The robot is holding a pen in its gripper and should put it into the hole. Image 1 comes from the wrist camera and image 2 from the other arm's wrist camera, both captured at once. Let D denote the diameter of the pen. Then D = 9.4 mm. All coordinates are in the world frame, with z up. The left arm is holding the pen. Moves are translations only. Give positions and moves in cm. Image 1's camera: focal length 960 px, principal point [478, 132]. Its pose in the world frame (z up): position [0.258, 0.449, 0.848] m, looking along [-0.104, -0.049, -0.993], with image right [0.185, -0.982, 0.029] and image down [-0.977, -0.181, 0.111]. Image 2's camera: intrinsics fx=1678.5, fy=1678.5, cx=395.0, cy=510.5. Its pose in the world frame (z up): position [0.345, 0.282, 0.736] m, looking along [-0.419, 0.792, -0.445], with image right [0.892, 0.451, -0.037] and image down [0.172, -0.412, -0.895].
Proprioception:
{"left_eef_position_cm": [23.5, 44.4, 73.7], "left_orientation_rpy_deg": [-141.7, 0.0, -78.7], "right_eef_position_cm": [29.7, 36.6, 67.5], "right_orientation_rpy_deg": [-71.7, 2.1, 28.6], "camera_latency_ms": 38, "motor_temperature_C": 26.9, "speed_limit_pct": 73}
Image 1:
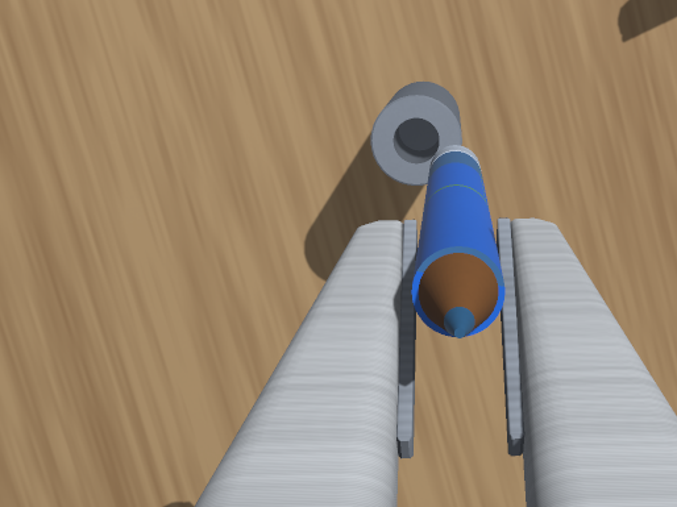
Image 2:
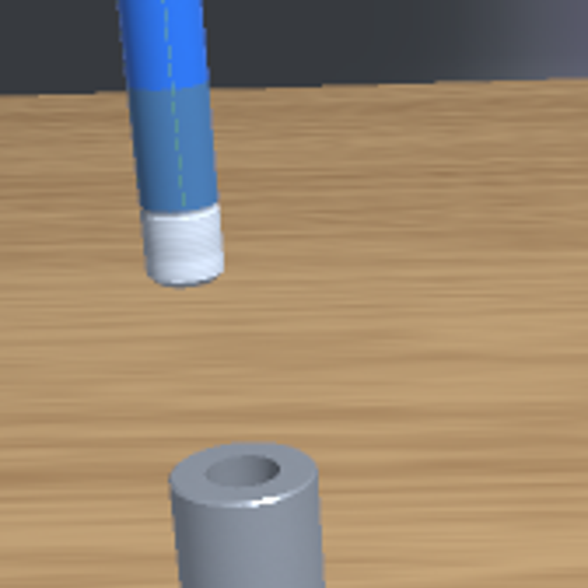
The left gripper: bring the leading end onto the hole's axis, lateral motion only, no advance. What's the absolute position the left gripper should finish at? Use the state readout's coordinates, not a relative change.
[23.5, 45.2, 73.7]
